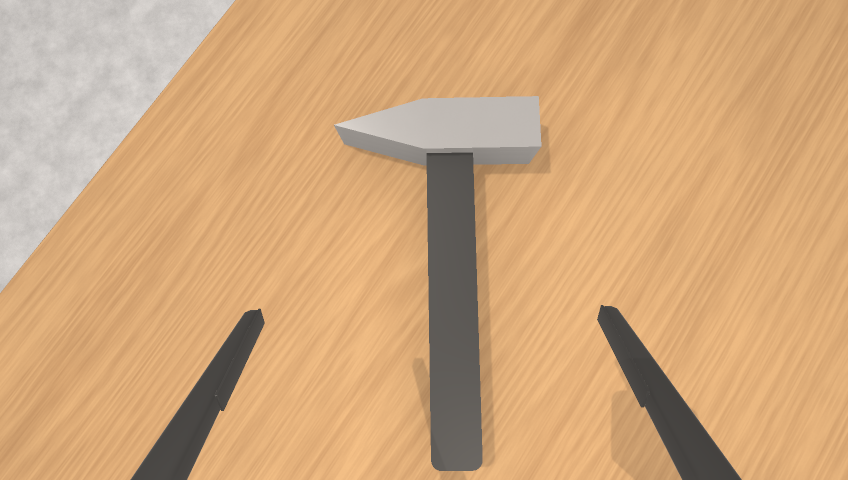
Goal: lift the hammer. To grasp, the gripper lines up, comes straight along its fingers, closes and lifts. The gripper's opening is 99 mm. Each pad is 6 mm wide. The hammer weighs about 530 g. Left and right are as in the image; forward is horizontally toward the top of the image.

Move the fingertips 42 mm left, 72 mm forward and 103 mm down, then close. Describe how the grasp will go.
A finger hits the hammer on the way in.

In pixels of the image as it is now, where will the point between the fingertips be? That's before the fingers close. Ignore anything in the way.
(355, 178)

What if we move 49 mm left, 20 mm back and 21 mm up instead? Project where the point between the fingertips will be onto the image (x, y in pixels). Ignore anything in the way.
(226, 401)

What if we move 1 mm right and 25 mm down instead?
(431, 311)

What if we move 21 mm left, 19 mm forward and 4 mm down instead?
(361, 252)

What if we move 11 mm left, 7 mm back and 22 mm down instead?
(398, 333)

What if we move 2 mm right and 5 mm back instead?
(436, 332)

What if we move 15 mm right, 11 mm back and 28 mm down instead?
(471, 343)

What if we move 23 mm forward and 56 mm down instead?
(429, 256)
